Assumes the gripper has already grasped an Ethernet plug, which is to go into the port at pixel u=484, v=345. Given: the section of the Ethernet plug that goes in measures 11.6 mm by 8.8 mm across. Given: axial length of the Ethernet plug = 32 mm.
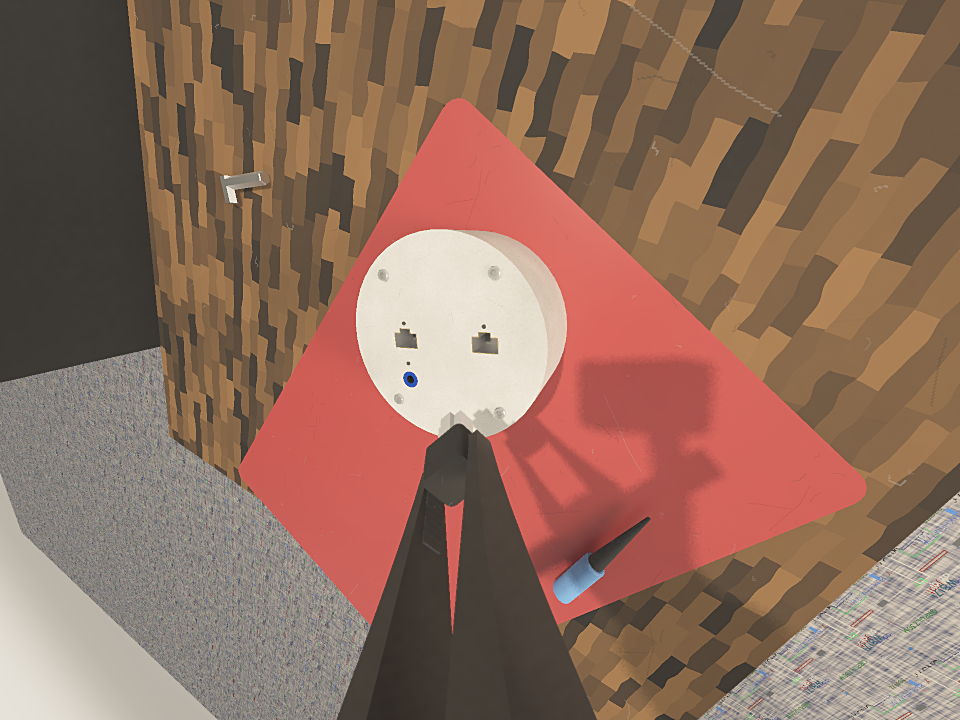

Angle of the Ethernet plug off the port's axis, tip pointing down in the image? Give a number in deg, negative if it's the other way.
-4
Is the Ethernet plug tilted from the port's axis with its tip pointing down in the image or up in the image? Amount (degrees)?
Up, 4°
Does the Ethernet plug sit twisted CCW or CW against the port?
It sits twisted 38° CCW.
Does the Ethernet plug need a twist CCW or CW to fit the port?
It needs a 38° twist CW.
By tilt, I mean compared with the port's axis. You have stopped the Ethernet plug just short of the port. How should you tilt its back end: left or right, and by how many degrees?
Left, 26°
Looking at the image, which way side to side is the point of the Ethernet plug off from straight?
Left
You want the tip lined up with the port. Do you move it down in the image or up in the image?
Up
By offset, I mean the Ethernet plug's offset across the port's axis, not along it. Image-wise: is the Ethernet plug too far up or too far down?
Too far down
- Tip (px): x=455, y=423
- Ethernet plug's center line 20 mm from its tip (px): x=455, y=456
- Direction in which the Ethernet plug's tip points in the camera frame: [-0.06, -0.38, 0.92]
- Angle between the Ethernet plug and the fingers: 0°
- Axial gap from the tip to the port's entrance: 29 mm
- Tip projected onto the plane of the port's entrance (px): x=484, y=395
